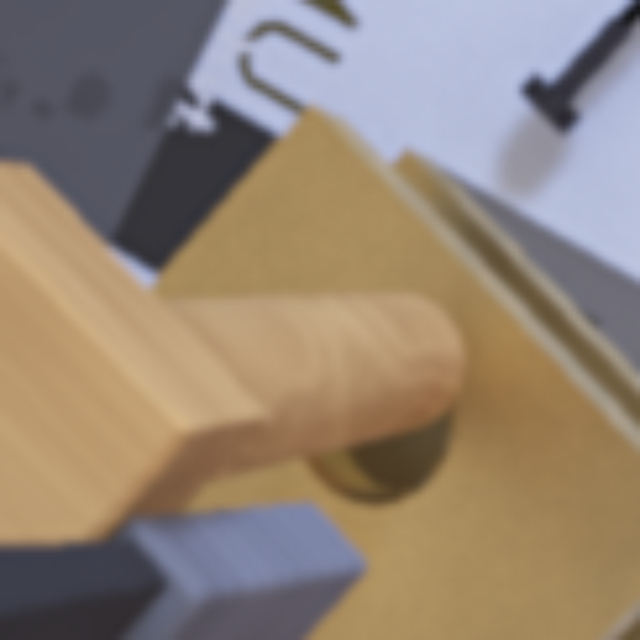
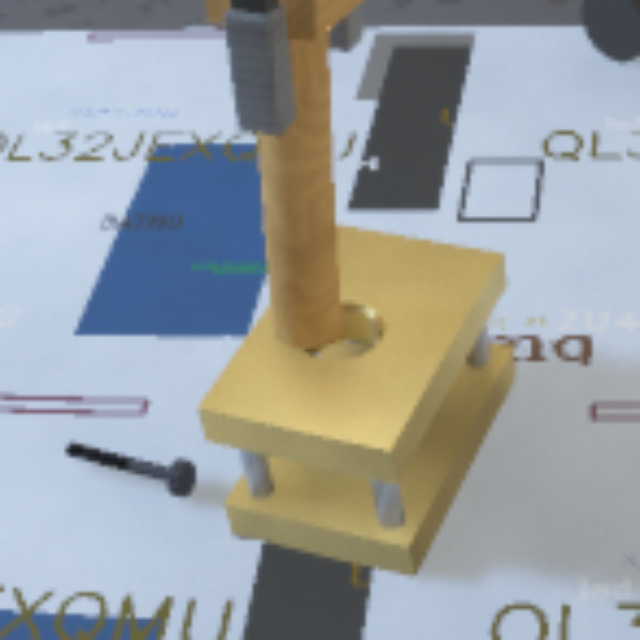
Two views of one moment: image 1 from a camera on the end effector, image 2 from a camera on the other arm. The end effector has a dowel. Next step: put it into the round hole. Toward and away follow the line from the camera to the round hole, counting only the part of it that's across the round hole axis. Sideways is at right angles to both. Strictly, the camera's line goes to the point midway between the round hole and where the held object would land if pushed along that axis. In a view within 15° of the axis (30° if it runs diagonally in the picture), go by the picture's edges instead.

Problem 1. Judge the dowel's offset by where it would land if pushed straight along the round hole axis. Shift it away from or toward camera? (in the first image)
Away
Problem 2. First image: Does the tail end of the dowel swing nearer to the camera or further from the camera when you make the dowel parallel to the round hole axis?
Further
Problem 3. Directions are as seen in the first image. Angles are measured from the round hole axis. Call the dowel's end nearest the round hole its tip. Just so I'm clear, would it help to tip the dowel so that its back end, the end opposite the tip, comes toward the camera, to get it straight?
No
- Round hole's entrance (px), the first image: (374, 420)
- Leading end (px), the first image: (399, 361)
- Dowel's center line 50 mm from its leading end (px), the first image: (144, 399)
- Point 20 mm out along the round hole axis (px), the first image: (278, 413)
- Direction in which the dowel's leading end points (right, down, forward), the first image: [0.23, -0.12, 0.97]
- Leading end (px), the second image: (307, 327)
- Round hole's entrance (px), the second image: (341, 331)
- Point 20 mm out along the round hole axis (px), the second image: (325, 242)
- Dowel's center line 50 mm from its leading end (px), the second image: (292, 76)
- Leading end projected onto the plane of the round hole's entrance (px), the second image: (308, 331)
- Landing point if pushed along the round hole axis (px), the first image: (403, 361)
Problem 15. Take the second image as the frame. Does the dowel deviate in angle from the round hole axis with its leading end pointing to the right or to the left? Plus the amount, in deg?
Left, 5°
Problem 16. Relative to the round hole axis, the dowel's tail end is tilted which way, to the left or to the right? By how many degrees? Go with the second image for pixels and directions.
Right, 5°
